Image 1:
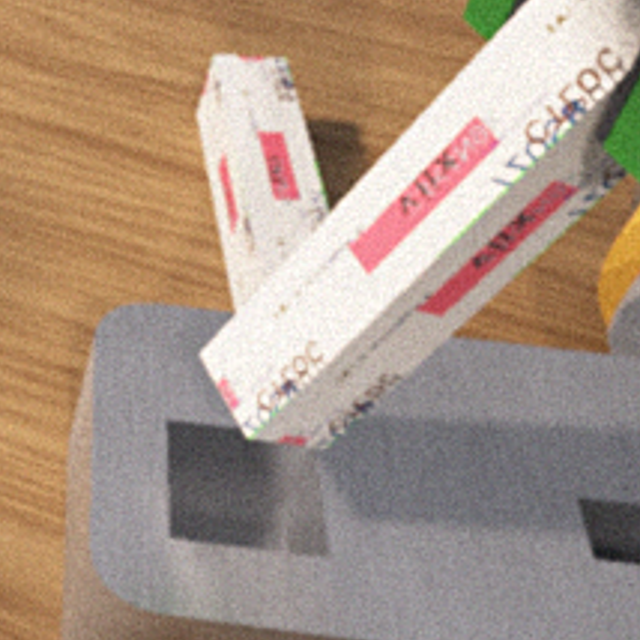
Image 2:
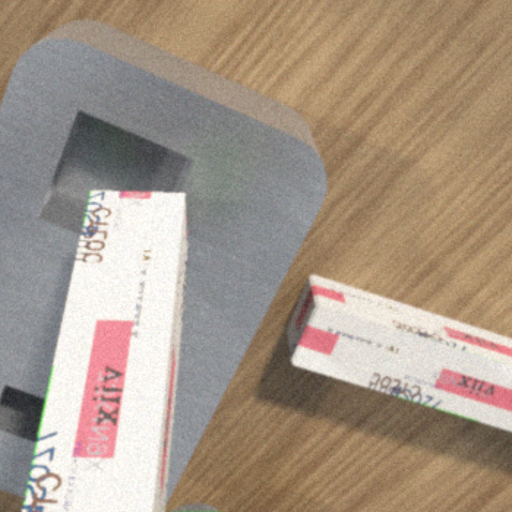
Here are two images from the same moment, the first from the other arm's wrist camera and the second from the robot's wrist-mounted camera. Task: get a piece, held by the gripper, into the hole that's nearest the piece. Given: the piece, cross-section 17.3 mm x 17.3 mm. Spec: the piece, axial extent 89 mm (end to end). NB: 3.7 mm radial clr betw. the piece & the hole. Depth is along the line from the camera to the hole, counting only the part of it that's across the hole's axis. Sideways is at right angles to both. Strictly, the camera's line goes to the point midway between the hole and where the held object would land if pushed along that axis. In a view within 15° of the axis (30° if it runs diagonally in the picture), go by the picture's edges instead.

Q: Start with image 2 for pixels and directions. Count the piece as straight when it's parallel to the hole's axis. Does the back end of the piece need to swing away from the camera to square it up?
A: No
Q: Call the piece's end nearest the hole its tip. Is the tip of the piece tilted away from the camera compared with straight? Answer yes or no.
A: no
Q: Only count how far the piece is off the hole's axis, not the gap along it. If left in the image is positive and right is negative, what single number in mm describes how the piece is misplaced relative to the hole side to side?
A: -7.0 mm
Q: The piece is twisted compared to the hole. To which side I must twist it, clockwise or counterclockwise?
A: Clockwise
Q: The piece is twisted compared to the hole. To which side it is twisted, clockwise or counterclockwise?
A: Counterclockwise
